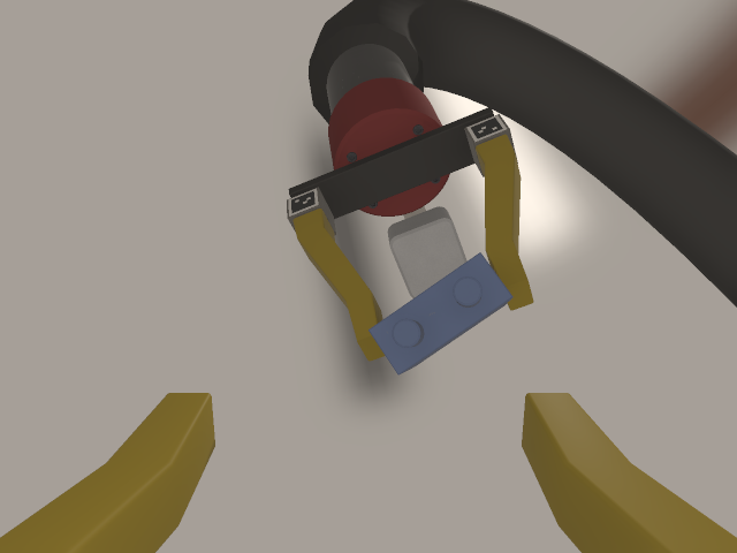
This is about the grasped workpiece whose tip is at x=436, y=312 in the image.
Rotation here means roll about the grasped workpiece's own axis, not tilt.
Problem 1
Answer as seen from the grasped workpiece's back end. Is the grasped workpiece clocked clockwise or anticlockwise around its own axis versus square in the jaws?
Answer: clockwise

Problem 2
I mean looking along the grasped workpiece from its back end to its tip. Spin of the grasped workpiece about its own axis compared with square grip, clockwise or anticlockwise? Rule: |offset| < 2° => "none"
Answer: clockwise

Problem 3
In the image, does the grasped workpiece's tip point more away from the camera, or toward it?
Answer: toward

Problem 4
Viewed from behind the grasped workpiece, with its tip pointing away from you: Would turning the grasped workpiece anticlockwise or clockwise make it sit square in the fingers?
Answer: anticlockwise
